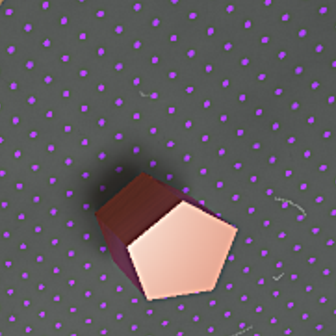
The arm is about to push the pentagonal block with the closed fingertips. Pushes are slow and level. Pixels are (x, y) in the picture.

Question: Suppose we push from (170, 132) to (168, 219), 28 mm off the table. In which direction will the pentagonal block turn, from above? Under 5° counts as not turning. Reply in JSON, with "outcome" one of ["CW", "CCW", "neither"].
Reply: {"outcome": "neither"}
